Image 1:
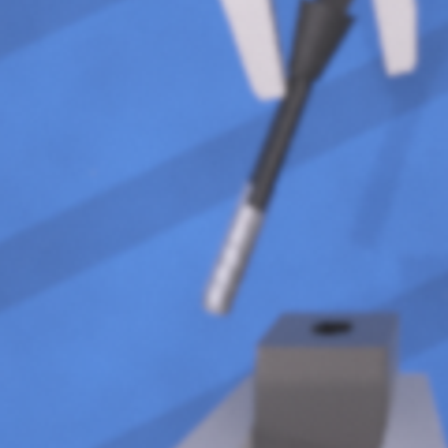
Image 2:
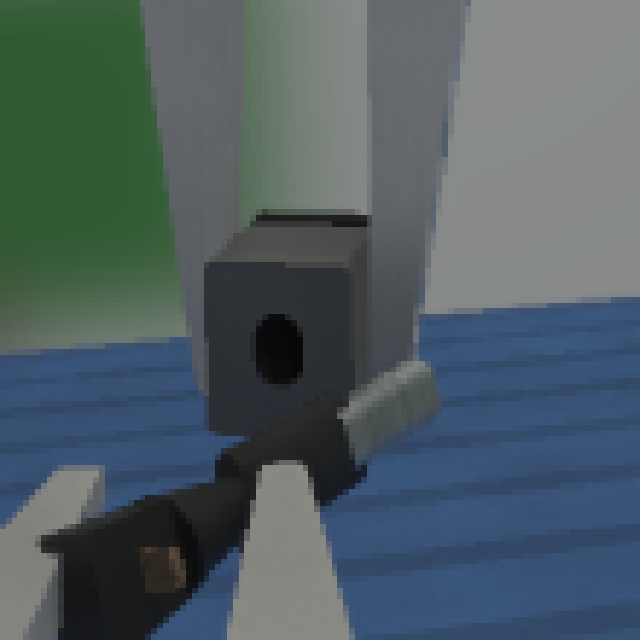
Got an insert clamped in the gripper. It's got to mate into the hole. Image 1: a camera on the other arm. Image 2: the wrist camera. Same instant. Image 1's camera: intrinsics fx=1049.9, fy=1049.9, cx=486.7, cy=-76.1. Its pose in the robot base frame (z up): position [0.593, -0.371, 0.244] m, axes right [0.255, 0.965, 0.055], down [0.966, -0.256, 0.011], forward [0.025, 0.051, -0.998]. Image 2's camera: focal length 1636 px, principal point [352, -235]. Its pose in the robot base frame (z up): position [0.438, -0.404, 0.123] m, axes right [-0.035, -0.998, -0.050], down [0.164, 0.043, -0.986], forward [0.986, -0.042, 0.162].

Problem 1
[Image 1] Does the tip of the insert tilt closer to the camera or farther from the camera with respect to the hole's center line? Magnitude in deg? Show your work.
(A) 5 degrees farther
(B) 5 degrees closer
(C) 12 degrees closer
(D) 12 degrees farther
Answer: If it were straight, the insert would be seen about 78° from end-on
It's seen about 73° from end-on
Its rear end leans 78 - 73 = 5° closer to the camera, so its tip points farther from the camera
Final answer: A

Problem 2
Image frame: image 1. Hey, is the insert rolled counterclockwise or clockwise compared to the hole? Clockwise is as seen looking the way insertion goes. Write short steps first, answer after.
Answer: Across its tip, its midline runs from [200, 301] to [230, 309]
Matched to the hole, that would run from [200, 300] to [229, 311]
So it's rolled about 17° counterclockwise
Final answer: Counterclockwise

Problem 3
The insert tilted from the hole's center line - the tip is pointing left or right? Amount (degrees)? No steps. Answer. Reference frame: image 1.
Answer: 19 degrees left

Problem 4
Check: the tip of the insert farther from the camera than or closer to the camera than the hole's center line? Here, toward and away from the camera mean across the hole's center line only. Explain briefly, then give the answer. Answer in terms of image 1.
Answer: Image 1: tip at [215, 305], hole at [331, 327]
Image 2: tip at [421, 389], hole at [278, 351]
Let g be the gap along the axis, d the offset away from image 1's camera, and s the offset to the right in image 1
s ≈ -17.5 mm
In image 1 it looks 3.8 mm out along the axis: 0.97 g + 0.23 d + 0.01 s = 3.8
In image 2 it looks 16.2 mm across the axis (right is positive): 0.76 d - 0.65 s = 16.2
Solving: g = 2.6 mm, d = 6.3 mm
Final answer: Farther

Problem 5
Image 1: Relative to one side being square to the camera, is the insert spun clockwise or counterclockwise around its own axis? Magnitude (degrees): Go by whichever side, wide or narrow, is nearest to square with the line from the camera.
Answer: Can't tell exactly from this view: probably between 8 degrees clockwise and 26 degrees counterclockwise. I'd look again from closer, or from another side.

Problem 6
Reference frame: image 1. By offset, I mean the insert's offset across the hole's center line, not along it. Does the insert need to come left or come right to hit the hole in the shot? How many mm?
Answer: Right, 17.5 mm

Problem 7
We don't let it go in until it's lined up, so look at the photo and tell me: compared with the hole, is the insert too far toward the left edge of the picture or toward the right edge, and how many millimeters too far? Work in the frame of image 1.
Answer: Toward the left edge, 17.5 mm
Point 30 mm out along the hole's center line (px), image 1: [335, 125]
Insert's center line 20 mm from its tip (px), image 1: [262, 180]
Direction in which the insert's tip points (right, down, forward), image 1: [-0.34, 0.93, -0.11]
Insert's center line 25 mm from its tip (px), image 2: [303, 462]
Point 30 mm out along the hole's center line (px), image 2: [203, 449]
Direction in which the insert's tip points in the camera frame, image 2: [0.54, 0.01, 0.84]
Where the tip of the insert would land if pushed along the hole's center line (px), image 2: [425, 381]
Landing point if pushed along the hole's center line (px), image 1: [214, 323]
